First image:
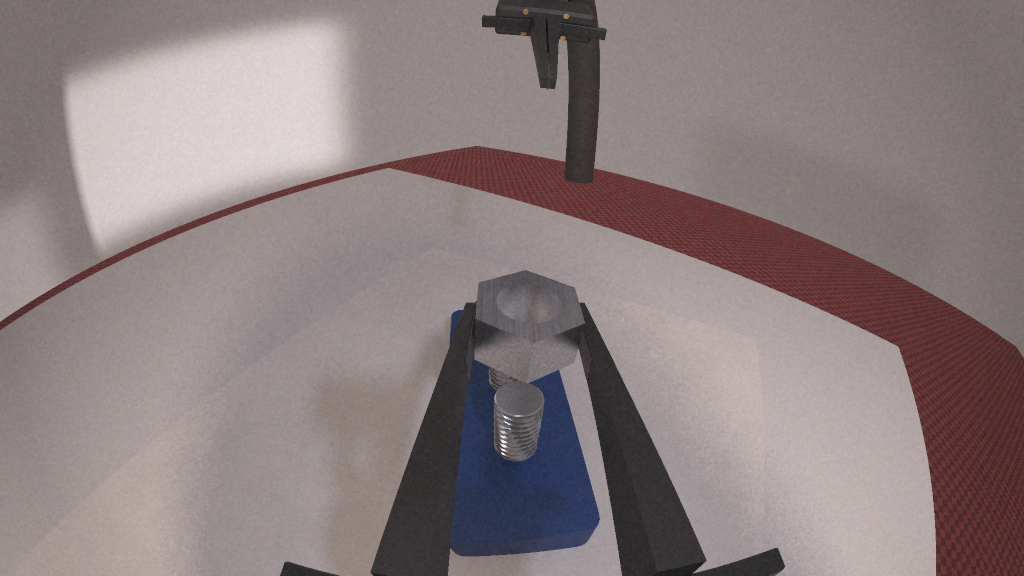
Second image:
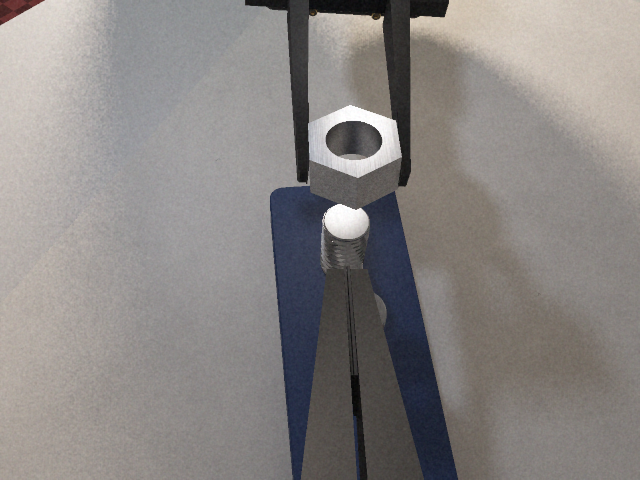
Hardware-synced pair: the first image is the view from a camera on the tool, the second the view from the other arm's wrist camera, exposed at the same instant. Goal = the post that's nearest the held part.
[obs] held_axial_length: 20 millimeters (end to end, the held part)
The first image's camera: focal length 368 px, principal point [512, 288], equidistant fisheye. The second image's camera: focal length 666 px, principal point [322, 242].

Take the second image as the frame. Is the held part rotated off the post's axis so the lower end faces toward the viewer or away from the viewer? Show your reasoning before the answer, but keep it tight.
If it were straight, the held part would be seen about 40° from end-on
It's seen about 44° from end-on
Its tail end leans 44 - 40 = 4° away from the viewer, so its lower end points toward the viewer
=> toward
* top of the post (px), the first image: [519, 397]
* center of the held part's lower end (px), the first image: [523, 342]
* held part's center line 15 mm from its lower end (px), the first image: [527, 313]
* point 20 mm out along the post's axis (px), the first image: [521, 366]
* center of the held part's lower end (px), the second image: [352, 173]
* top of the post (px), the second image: [346, 221]
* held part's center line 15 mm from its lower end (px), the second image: [353, 148]
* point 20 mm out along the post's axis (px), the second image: [349, 195]
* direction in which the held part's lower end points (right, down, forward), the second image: [0.00, 0.61, 0.79]
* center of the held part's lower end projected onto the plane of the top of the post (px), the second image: [346, 218]
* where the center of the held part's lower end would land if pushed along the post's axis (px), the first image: [519, 399]
